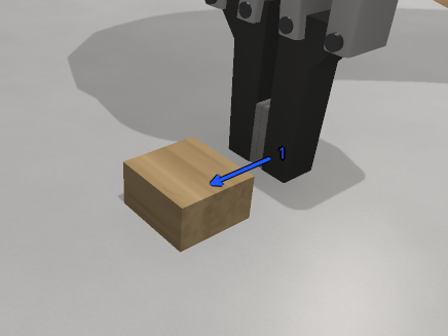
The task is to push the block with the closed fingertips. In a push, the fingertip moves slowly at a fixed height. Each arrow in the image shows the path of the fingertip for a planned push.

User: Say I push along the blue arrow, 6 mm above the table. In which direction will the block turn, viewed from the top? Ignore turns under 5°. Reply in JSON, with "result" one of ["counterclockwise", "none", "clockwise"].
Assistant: {"result": "none"}
